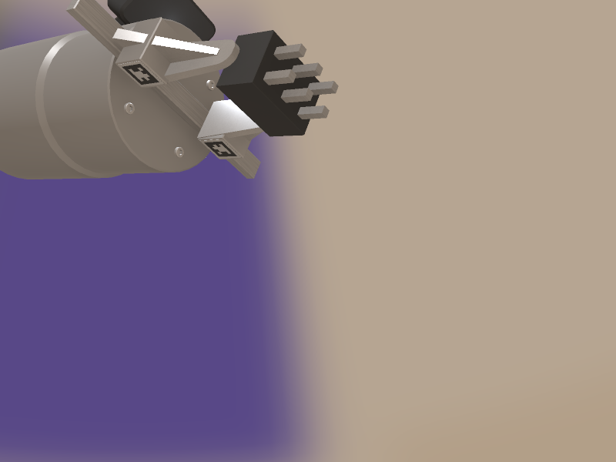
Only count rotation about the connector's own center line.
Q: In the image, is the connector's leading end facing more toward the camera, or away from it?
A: toward

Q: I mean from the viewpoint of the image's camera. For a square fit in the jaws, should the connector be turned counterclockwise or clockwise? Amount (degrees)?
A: clockwise, 3°
